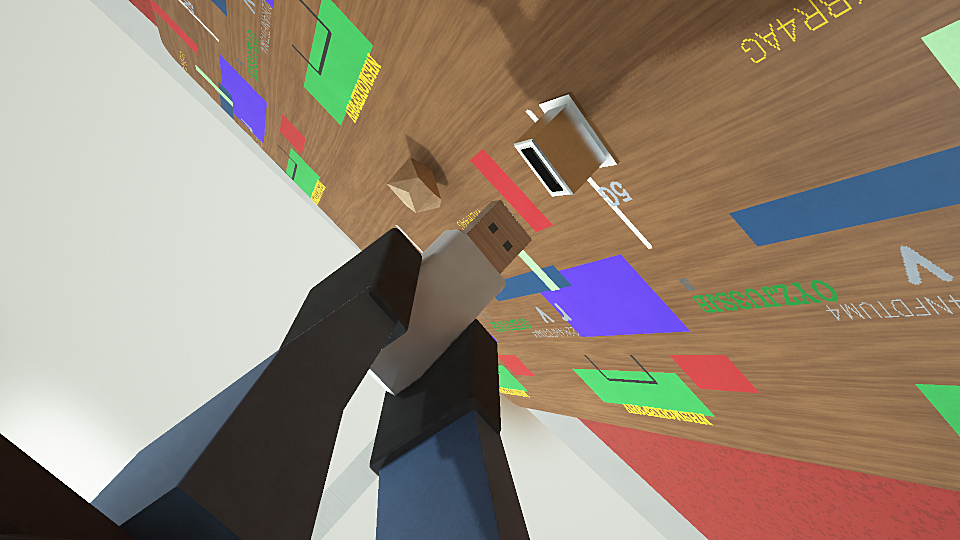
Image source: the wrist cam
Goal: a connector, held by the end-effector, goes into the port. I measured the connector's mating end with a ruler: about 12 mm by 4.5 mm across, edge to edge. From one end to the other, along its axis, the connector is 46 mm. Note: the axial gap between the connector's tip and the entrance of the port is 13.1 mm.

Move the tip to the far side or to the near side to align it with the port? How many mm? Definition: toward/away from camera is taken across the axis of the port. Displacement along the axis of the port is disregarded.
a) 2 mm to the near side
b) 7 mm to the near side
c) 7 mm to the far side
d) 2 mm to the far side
a
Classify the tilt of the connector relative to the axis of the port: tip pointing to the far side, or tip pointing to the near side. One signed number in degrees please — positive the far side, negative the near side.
0
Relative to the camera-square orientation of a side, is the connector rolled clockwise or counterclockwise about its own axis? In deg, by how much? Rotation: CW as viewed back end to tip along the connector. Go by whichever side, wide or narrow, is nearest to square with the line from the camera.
clockwise, 19°
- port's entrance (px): [542, 170]
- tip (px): [512, 220]
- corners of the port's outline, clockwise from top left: [520, 149], [532, 146], [564, 190], [551, 192]
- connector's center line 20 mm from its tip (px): [452, 281]
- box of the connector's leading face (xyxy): [491, 199, 533, 240]
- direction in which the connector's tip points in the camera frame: [0.66, -0.69, 0.31]
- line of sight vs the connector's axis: 67°
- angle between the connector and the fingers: 56°
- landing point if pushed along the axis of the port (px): [548, 182]
